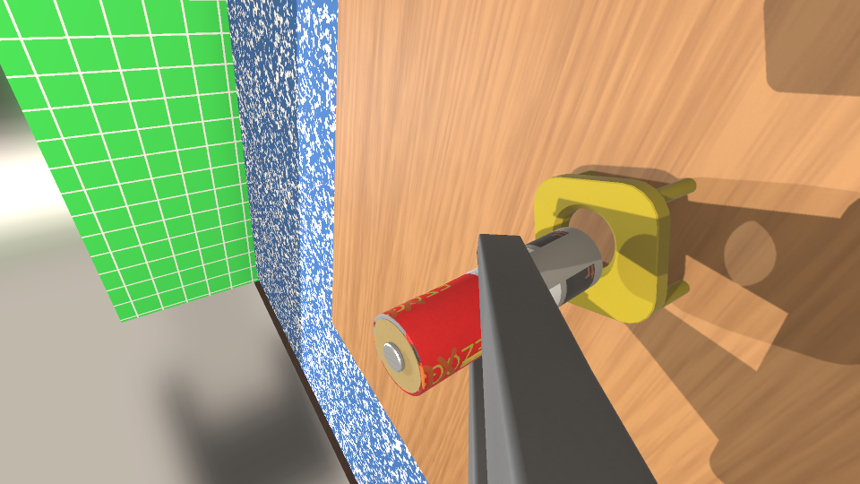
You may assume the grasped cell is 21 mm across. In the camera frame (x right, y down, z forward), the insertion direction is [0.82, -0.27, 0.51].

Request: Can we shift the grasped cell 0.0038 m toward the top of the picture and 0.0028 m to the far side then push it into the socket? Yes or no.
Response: No. Swing the grasped cell's rear end 4° toward the top of the picture and 2° to the far side, pivoting on its leading end. Then make that move, and slide it straight in.

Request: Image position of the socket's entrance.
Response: (582, 241)

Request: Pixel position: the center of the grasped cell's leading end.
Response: (573, 257)

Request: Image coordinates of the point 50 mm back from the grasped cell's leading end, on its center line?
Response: (458, 321)

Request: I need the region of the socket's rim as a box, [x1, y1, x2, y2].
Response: [556, 209, 611, 272]

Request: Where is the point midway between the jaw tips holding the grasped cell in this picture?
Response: (492, 284)

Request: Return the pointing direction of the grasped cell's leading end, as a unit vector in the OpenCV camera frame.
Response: [0.78, -0.31, 0.55]

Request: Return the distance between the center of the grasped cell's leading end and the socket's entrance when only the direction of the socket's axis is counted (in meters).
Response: 0.0099 m

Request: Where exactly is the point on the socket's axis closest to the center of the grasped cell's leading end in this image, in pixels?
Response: (563, 249)

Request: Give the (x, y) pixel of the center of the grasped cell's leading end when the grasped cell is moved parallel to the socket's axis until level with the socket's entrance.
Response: (593, 249)
